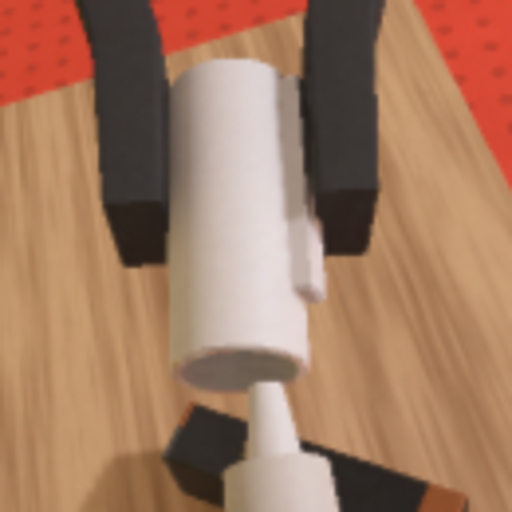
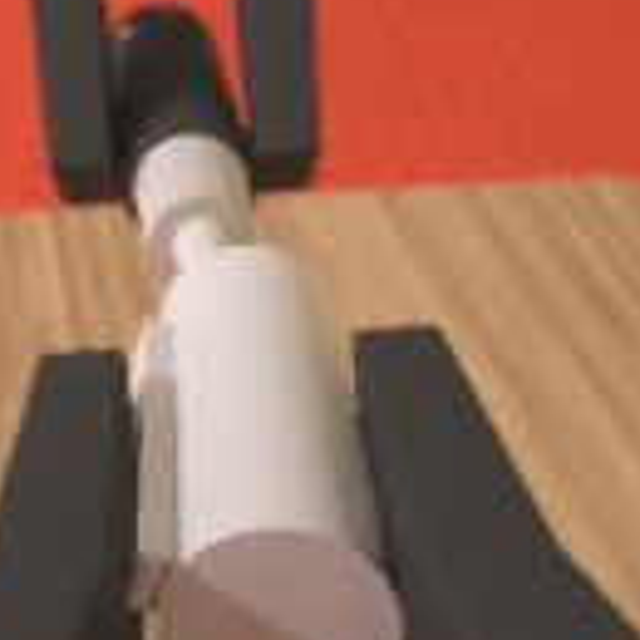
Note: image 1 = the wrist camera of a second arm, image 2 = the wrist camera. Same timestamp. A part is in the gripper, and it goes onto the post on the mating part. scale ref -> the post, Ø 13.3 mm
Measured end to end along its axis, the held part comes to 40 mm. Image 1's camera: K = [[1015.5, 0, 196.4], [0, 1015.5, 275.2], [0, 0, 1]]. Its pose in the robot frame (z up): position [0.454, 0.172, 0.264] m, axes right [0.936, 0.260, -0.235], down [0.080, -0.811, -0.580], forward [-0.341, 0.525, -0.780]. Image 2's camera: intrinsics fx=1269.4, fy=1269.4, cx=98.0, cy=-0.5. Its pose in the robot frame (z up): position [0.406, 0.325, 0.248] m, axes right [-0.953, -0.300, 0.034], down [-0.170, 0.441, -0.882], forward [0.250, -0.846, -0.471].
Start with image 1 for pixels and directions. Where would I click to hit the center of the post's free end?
x=264, y=387

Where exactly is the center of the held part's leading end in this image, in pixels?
x=239, y=372

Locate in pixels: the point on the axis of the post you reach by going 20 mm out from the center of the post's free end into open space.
x=244, y=237

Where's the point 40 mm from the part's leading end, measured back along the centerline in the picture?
x=229, y=97

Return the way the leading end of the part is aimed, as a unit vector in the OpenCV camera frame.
[0.01, 0.90, -0.43]

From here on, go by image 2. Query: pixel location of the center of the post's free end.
x=213, y=291

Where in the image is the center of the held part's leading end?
x=246, y=320

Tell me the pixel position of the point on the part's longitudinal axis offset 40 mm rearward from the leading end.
x=277, y=629

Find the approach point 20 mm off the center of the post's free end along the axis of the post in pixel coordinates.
x=240, y=410

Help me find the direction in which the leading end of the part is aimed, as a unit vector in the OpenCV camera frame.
[0.06, -0.29, 0.95]

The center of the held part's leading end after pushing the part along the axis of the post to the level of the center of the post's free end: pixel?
x=242, y=305

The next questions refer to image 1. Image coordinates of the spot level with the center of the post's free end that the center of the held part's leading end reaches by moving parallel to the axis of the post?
x=241, y=395

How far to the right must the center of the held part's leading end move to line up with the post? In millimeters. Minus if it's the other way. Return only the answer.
+2.8

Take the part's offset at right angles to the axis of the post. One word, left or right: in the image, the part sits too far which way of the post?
left

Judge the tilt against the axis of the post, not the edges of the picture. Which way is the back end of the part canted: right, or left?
It's canted right.

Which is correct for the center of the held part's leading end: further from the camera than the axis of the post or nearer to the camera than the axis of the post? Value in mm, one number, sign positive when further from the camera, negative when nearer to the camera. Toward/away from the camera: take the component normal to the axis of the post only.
+1.9

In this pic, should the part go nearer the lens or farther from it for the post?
Nearer
